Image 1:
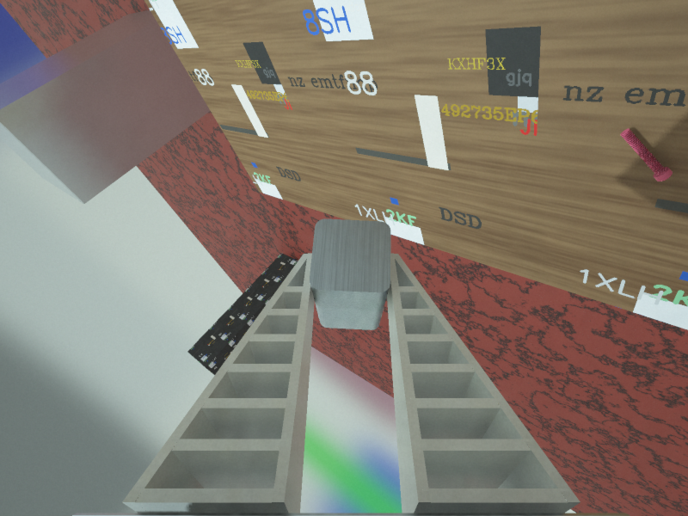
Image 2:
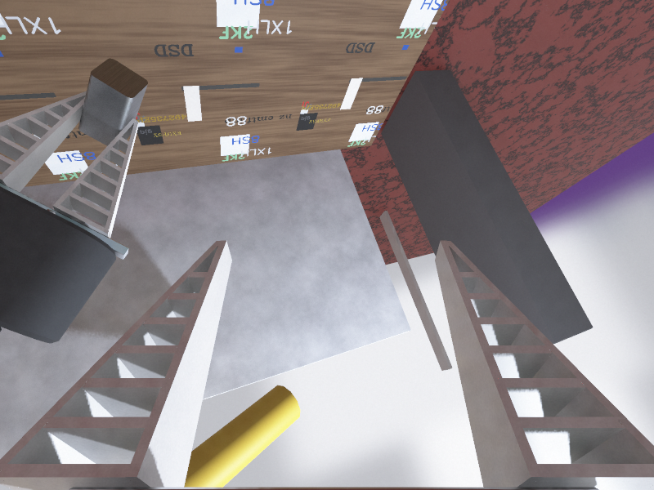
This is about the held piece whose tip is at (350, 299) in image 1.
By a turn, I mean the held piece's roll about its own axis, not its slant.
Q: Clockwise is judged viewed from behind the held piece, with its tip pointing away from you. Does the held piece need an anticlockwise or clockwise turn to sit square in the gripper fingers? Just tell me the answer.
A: anticlockwise

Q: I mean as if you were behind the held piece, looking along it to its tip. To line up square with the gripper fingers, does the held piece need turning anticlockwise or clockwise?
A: anticlockwise

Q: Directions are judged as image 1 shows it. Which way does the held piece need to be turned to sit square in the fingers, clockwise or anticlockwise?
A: anticlockwise

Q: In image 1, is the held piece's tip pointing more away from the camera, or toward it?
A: away
